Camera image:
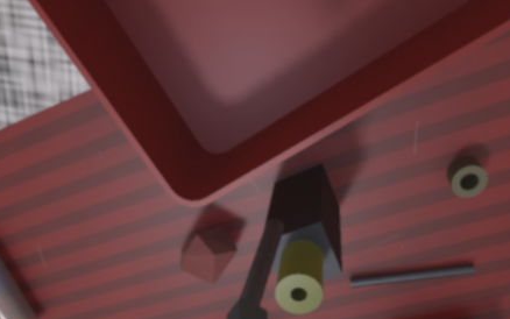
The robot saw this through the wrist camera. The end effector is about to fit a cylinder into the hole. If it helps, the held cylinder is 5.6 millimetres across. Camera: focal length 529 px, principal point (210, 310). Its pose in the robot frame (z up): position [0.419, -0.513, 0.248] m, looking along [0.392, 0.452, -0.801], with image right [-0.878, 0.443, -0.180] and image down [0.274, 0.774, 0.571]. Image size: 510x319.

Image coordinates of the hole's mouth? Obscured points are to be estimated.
(298, 294)
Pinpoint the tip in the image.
(275, 226)
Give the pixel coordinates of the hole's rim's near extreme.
(299, 287)
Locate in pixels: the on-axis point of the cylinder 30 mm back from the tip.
(252, 293)
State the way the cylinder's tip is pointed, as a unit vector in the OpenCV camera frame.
[0.28, -0.70, 0.66]
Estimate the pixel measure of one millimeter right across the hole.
2.9
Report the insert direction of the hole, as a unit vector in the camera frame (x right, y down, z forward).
[0.18, -0.57, 0.80]
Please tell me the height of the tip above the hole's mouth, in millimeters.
14 mm
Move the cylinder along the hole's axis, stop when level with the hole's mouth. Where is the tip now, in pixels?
(278, 207)
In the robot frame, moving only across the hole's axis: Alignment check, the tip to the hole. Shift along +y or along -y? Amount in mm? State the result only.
+y, 33 mm
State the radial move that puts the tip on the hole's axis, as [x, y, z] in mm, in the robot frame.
[6.1, 33.2, 0.0]
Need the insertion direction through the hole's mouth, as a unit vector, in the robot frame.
[0.00, 0.00, -1.00]
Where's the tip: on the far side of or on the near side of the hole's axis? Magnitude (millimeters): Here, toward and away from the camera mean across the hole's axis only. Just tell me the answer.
Near side, 32 mm
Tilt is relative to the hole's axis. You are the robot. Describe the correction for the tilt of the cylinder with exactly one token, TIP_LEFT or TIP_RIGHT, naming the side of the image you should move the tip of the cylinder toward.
TIP_LEFT
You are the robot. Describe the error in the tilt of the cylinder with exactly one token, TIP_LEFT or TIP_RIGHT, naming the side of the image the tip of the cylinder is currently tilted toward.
TIP_RIGHT
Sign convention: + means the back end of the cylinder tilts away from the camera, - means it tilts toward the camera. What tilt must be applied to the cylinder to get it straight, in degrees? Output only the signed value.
-11
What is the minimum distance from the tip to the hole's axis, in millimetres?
34 mm
